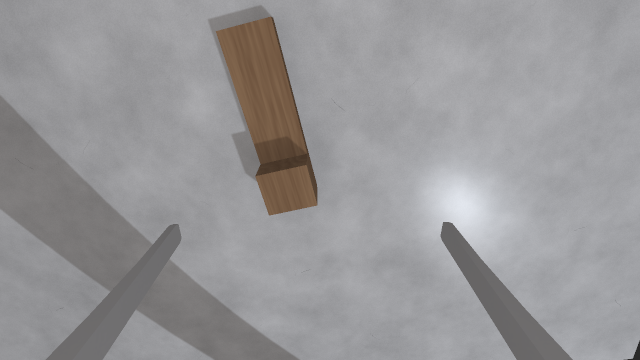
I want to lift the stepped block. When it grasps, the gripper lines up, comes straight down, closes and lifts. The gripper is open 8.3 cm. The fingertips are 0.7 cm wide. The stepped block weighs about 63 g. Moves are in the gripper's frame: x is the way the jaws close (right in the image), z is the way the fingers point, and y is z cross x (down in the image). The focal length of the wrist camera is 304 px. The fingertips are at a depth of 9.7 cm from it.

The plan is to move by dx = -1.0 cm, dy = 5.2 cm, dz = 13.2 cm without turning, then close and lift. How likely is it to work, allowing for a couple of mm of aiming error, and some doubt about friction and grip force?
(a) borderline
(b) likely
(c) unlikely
a
